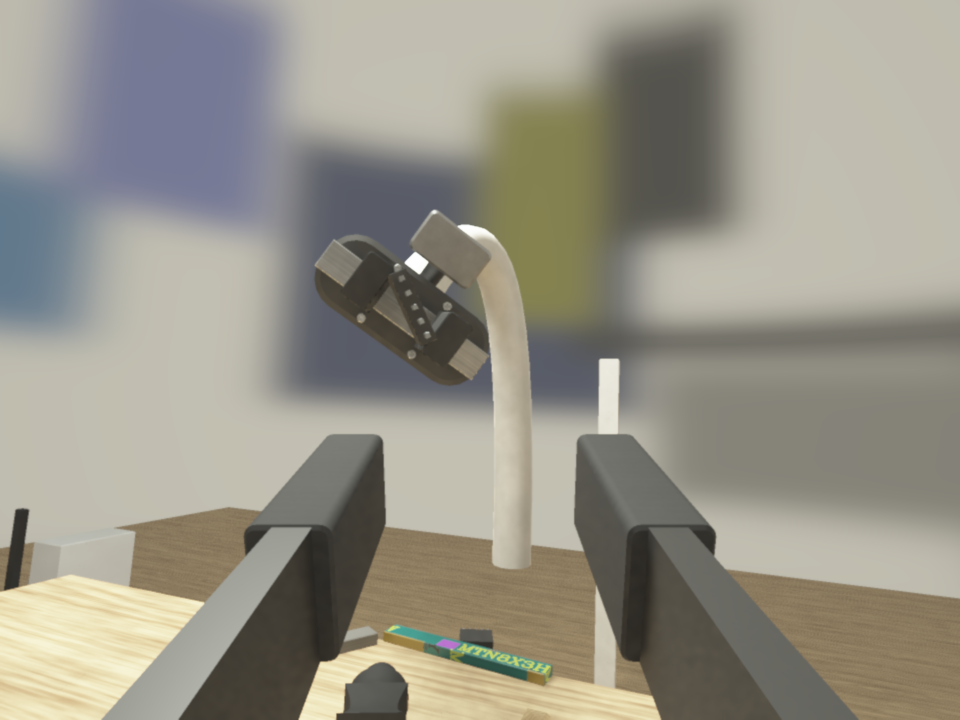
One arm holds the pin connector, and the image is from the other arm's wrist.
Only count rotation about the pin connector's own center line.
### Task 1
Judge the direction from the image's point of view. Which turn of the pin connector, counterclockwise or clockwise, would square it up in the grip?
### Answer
Counterclockwise
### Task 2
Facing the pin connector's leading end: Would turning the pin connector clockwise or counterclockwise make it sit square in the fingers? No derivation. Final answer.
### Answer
Counterclockwise
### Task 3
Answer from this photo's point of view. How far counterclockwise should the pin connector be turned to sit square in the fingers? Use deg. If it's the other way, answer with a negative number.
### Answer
29
